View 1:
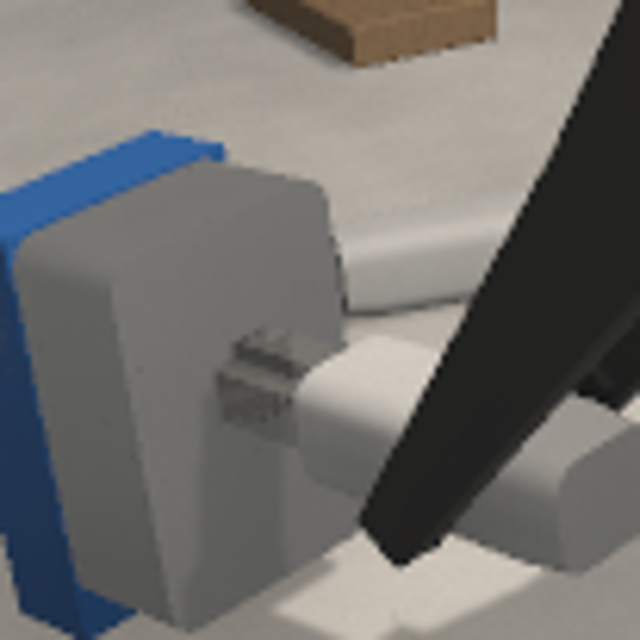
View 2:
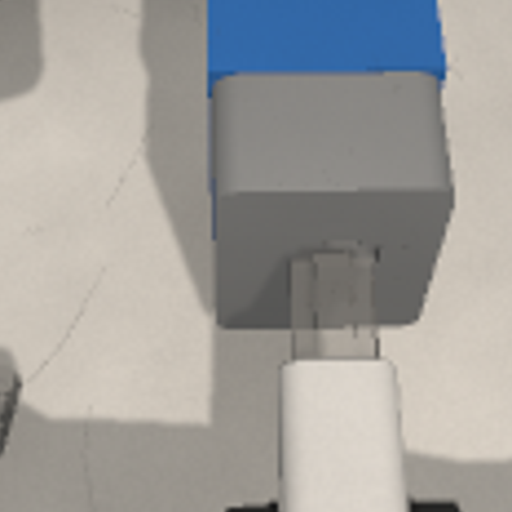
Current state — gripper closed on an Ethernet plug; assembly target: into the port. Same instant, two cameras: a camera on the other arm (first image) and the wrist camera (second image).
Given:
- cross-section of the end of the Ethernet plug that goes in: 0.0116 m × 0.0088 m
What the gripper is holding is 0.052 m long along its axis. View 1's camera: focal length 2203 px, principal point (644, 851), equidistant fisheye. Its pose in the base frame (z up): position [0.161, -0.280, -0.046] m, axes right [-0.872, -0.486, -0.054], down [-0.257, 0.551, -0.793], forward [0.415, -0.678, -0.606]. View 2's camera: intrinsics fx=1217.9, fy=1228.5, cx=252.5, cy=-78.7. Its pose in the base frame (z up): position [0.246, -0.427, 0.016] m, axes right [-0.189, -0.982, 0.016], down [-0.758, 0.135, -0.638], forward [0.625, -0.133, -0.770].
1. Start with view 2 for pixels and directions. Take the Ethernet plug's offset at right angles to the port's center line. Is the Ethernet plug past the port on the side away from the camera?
No

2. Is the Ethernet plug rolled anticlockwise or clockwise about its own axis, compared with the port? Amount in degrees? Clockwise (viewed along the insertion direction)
2° anticlockwise

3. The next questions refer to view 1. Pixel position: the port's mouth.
(255, 378)

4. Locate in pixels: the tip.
(257, 376)

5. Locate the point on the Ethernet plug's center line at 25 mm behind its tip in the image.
(412, 430)

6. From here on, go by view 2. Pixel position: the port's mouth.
(338, 257)

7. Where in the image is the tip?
(330, 267)

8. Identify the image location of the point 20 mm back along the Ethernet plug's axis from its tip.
(337, 412)

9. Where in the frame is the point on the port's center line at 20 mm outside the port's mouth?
(348, 399)

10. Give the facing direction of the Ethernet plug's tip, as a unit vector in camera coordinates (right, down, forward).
[-0.01, -0.78, 0.63]

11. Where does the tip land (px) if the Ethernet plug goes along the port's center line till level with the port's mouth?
(329, 253)

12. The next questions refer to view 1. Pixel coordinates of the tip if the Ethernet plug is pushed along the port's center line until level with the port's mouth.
(245, 372)

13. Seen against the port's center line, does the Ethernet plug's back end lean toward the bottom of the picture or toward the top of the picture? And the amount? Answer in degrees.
1° down
